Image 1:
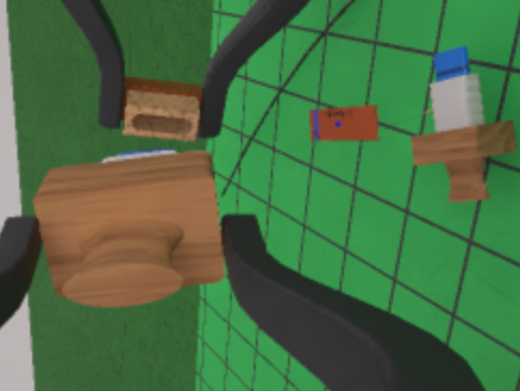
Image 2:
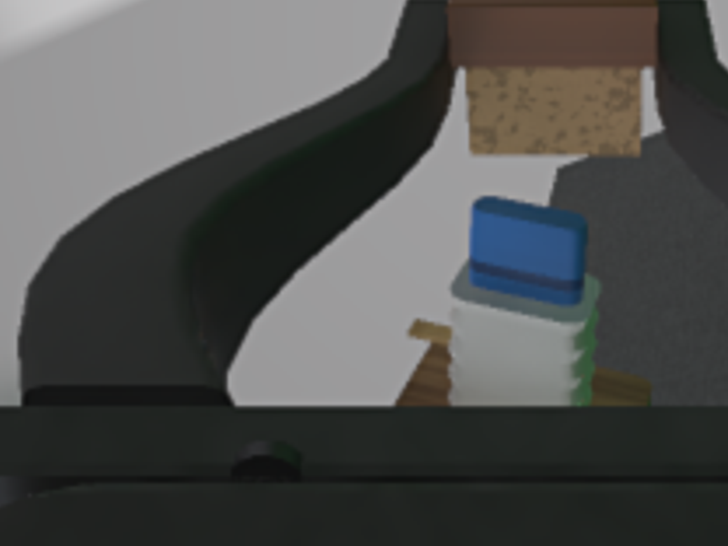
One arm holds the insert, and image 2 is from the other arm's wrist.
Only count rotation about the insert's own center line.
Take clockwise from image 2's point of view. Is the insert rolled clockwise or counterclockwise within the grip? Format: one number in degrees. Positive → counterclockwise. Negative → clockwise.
-8
